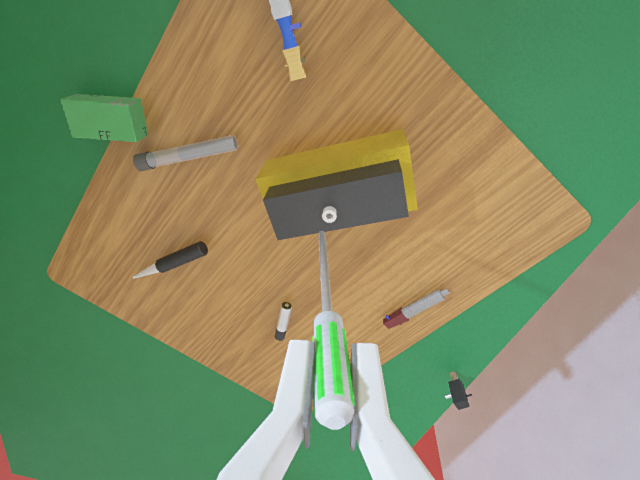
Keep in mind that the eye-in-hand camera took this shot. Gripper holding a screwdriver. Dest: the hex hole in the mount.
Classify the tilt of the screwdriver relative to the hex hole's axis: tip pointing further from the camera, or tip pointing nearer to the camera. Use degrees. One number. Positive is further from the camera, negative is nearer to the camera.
7

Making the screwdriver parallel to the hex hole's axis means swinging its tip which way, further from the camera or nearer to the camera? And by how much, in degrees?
7° nearer

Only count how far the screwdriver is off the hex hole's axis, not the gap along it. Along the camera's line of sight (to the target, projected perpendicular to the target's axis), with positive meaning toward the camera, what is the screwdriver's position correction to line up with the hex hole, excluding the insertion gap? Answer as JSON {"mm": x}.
{"mm": 5.0}

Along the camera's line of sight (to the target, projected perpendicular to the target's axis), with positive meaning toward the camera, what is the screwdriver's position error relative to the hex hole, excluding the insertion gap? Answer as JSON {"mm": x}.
{"mm": -5.0}

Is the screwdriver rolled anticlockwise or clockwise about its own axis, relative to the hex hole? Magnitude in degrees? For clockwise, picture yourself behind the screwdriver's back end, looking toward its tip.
Unclear from this view: probably between 37° clockwise and 3° anticlockwise. I'd look again from closer, or from another side.

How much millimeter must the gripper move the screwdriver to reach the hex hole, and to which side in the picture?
3.0 mm to the right
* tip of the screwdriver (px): [321, 233]
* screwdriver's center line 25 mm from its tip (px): [323, 252]
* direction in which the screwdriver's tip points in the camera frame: [-0.02, -0.44, 0.90]
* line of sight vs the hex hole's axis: 29°
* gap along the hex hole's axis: 13.2 mm
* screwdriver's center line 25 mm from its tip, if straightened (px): [318, 257]
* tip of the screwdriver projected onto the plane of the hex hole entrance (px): [323, 222]
